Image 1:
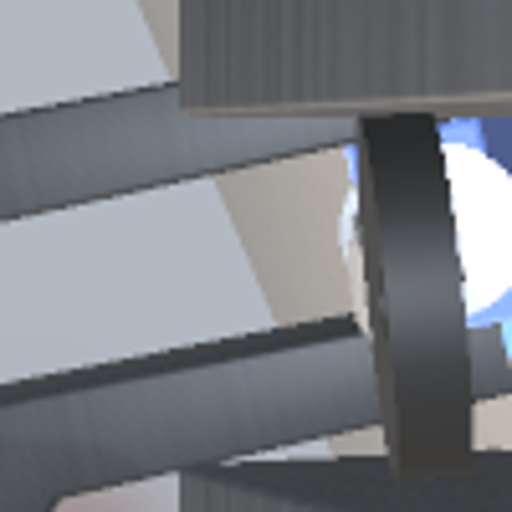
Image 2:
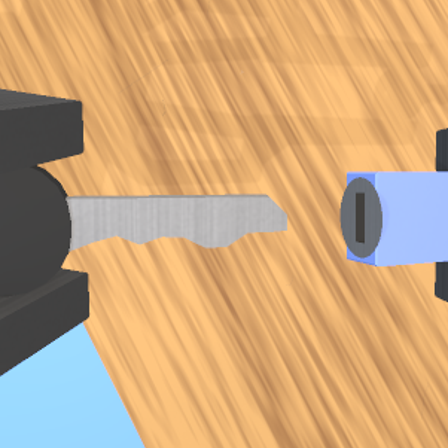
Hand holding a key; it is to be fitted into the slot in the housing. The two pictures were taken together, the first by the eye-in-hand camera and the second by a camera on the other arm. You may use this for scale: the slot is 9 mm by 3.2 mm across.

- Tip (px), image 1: (367, 258)
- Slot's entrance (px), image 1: (433, 231)
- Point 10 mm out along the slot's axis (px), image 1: (417, 241)
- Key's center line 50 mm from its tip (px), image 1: (421, 303)
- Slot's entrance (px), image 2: (360, 217)
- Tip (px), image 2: (285, 220)
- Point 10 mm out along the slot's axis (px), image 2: (310, 219)
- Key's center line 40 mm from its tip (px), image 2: (18, 226)
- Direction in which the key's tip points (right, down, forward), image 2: [0.96, -0.01, 0.26]
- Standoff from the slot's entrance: 16.1 mm
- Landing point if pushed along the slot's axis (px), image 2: (369, 217)
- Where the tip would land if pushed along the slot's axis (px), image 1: (395, 240)
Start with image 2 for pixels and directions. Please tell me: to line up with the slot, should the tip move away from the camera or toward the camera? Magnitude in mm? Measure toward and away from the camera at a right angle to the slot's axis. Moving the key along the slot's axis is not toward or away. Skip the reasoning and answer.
Away, 3.0 mm
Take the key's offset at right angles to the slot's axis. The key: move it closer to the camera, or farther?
Farther
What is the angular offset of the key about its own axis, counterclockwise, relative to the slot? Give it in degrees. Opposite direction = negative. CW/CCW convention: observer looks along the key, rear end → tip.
-7
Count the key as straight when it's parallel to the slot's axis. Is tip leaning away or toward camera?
toward
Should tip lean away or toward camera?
away
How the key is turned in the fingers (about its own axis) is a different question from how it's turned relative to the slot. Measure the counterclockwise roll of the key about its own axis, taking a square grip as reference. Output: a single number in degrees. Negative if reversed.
6
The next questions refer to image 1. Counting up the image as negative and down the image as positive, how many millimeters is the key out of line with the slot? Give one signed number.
+0.9 mm
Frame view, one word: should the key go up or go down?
up
